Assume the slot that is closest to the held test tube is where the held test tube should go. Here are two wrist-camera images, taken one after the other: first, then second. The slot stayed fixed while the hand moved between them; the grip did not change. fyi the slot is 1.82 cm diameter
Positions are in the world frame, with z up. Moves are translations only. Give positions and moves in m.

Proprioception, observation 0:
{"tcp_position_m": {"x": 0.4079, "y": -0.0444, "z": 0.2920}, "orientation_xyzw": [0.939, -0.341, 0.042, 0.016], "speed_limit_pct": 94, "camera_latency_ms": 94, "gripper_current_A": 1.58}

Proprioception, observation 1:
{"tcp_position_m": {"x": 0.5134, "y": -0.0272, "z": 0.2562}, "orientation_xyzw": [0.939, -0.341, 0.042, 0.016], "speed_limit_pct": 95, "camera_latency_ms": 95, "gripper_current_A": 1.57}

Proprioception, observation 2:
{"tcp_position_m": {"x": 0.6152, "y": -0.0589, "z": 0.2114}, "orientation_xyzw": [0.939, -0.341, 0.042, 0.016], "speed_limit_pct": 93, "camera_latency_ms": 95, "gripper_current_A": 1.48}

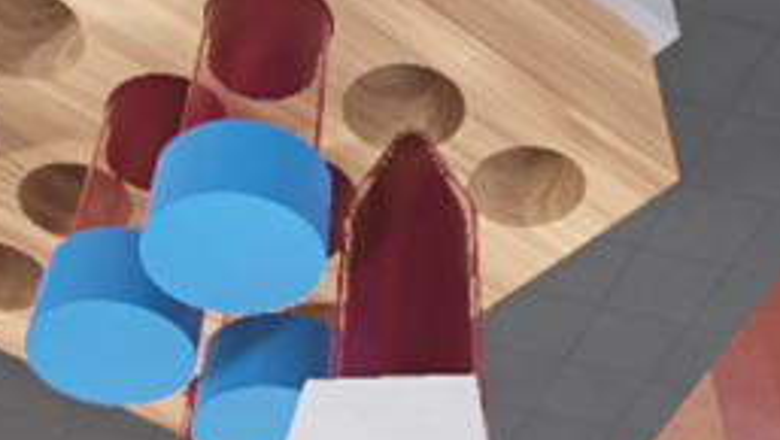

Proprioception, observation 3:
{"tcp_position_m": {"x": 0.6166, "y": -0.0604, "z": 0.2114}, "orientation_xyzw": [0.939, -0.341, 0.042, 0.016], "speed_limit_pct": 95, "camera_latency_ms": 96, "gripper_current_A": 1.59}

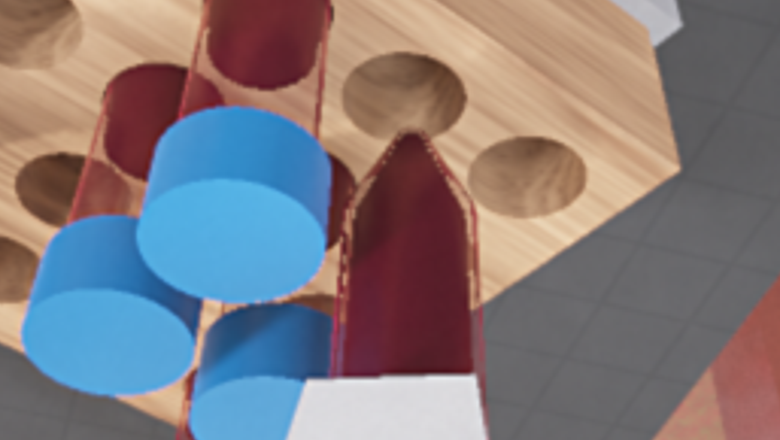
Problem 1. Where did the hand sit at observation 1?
{"x": 0.5134, "y": -0.0272, "z": 0.2562}

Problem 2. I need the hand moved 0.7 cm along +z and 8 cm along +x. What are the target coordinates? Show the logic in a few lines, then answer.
Now at {"x": 0.6166, "y": -0.0604, "z": 0.2114}
Move by {"x": 0.0800, "y": 0.0000, "z": 0.0070}
x: 0.6166 + 0.0800 = 0.6966
y: -0.0604 + 0.0000 = -0.0604
z: 0.2114 + 0.0070 = 0.2184
Answer: {"x": 0.6966, "y": -0.0604, "z": 0.2184}

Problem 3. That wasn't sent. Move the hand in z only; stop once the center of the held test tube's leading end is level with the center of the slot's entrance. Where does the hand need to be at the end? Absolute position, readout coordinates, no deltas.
{"x": 0.6166, "y": -0.0604, "z": 0.2045}

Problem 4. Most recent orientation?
[0.939, -0.341, 0.042, 0.016]
